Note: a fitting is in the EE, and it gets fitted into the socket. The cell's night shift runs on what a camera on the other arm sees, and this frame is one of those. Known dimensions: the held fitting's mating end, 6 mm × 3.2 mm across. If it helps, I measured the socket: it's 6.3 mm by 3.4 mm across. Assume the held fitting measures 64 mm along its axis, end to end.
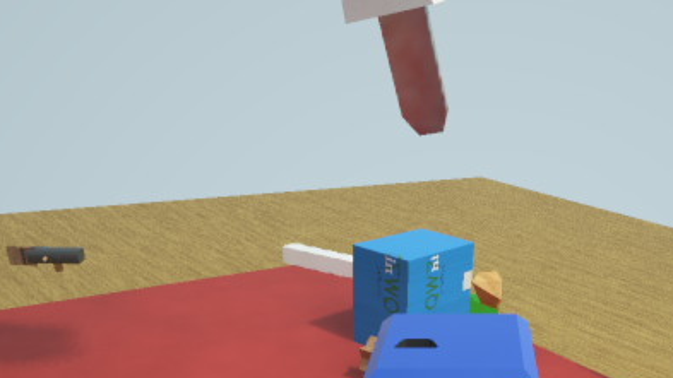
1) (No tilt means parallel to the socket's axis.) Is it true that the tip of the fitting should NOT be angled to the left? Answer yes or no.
no

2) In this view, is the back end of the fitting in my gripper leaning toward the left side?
Yes

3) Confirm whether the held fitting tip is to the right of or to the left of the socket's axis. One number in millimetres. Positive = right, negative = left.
3

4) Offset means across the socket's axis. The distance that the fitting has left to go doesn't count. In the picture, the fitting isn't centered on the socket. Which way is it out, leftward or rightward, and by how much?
Rightward, 3 mm

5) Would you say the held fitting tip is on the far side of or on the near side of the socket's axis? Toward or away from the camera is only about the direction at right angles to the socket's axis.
Near side

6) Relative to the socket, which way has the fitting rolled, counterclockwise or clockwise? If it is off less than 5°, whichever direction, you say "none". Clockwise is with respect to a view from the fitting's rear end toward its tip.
Clockwise
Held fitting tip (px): (433, 132)
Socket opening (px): (416, 343)
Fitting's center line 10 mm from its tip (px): (412, 40)
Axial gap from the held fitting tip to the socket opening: 28 mm
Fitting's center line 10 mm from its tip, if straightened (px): (430, 37)
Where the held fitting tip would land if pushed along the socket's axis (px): (439, 347)
